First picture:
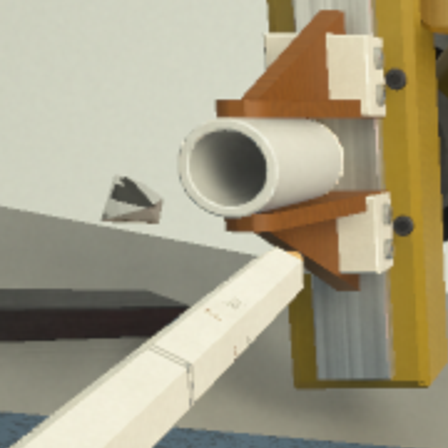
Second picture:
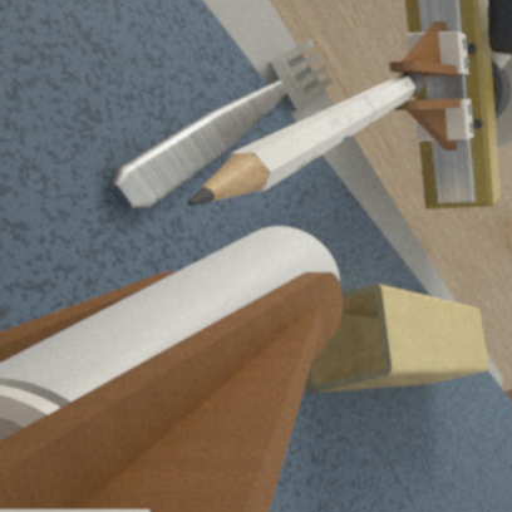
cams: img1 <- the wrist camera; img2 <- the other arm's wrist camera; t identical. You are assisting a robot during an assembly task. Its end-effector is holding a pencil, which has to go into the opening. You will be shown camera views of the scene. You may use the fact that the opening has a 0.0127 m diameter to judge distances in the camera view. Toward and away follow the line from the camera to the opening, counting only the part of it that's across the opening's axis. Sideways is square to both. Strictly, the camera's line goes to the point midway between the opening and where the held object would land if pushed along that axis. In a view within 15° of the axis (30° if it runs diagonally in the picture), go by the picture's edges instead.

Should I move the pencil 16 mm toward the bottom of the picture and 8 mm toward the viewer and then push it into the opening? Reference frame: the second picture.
No. Swing the pencil's tail end 5.5° toward the bottom of the picture, pivoting on its leading end. Then make that move, and guide it straight in.
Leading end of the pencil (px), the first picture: (299, 254)
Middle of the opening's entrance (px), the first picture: (227, 168)
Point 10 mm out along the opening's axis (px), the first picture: (206, 171)
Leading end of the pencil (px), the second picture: (190, 203)
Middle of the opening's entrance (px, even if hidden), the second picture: (287, 276)
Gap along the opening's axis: 2 mm
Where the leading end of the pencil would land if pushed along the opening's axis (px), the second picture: (182, 206)
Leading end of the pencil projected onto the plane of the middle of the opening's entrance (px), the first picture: (302, 253)
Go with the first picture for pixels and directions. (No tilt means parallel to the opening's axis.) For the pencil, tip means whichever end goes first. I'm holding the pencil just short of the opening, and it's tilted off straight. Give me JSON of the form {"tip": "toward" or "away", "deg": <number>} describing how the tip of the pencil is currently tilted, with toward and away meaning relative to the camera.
{"tip": "away", "deg": 3.7}
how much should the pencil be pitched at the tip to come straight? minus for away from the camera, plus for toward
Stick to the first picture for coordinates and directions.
+3.7°
